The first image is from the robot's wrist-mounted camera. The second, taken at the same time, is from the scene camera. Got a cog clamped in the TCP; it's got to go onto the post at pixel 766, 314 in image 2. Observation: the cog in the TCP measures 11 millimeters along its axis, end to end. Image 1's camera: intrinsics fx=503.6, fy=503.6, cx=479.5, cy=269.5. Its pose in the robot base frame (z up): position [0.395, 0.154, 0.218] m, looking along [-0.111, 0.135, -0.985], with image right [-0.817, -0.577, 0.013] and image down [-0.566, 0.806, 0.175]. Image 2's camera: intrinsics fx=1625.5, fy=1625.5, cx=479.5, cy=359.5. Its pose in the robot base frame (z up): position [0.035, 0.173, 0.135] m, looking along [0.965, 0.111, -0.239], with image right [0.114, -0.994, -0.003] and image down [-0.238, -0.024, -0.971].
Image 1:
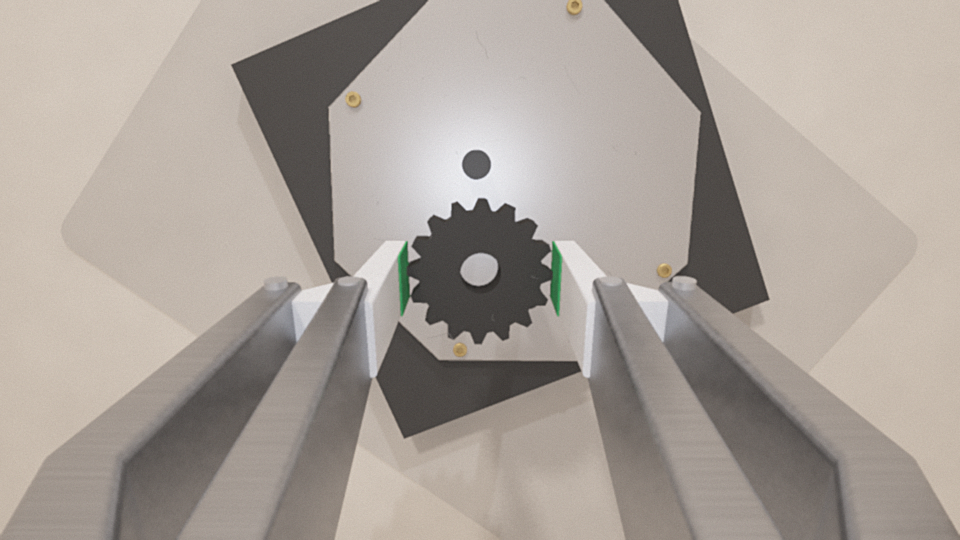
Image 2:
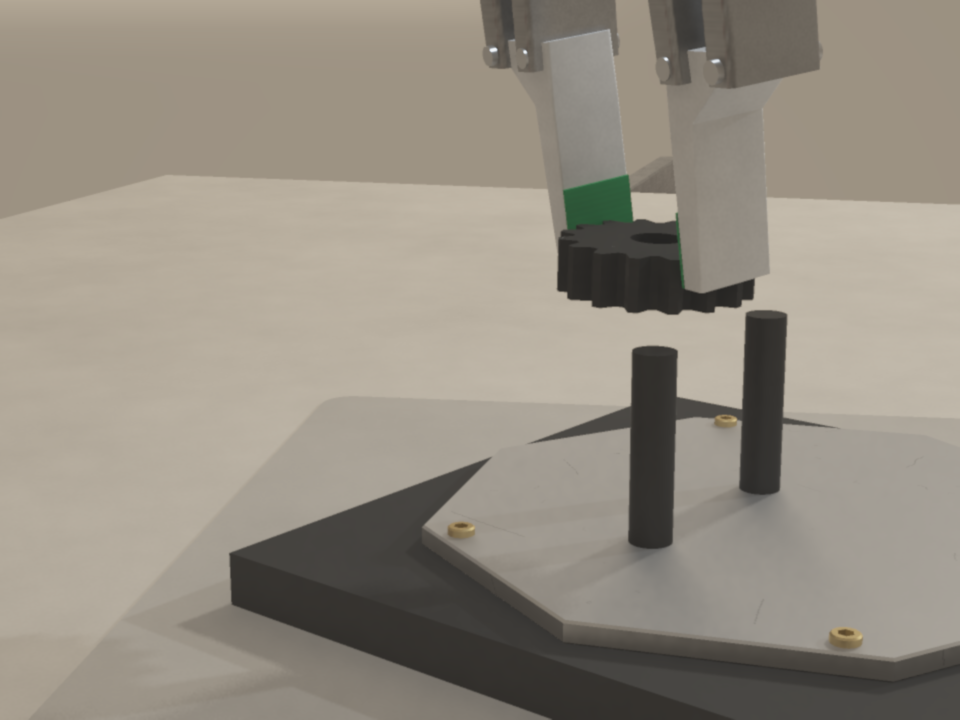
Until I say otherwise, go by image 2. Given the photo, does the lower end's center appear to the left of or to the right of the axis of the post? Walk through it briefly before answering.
Lower end at (654, 290), post at (766, 314)
Gap along the axis ≈ 8.6 mm
Pushed straight on, it lands at (654, 329)
Its miss has a component of 111.8 px to the left
Scale that way ≈ 4.59 px/mm
Offset = 111.8 / 4.59 = 24.4 mm
=> left
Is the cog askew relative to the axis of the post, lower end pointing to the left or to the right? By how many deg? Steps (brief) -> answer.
Lower end at (654, 290)
10 mm back along its center line: (657, 244)
If it were straight, that would be at (656, 244)
The difference has a component of 1.2 px to the right
At about 4.73 px/mm, that's 1.2 / 4.73 = 0.3 mm
Its upper end leans asin(0.3 / 10) = 2° that way, so its lower end points to the left
=> left, 2 degrees
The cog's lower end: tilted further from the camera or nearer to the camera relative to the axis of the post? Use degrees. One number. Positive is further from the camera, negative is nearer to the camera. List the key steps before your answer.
If it were straight, the cog would be seen about 79° from end-on
It's seen about 77° from end-on
Its upper end leans 79 - 77 = 2° nearer to the camera, so its lower end points further from the camera
=> 2
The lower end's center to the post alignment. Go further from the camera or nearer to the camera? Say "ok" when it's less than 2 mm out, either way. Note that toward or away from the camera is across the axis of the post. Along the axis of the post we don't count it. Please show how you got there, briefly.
Lower end at (654, 290), post at (766, 314)
Gap along the axis ≈ 8.6 mm
Pushed straight on, it lands at (654, 329)
Its miss has a component of 18.6 px nearer to the camera
Scale that way ≈ 0.98 px/mm
Offset = 18.6 / 0.98 = 19.0 mm
=> further
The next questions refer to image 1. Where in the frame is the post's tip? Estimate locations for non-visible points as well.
(476, 164)
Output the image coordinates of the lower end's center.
(478, 266)
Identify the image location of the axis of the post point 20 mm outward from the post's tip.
(476, 162)
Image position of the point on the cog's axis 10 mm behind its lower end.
(480, 272)
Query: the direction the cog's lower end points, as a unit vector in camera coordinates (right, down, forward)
[-0.06, -0.18, 0.98]
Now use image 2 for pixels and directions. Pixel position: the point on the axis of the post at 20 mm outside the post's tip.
(769, 225)
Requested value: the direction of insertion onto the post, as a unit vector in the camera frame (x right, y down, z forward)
[0.00, 0.97, 0.24]
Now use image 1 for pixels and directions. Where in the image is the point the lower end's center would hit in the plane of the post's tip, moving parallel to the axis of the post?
(478, 262)
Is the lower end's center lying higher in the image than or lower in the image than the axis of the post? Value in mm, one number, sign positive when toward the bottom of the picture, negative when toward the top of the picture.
30.9
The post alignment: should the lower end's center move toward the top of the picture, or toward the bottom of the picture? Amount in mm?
up, 30.9 mm
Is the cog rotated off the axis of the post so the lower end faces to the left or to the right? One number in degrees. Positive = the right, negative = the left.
-3
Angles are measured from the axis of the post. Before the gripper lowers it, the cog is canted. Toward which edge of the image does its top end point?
Right
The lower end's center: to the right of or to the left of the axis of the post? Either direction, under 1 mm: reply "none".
none
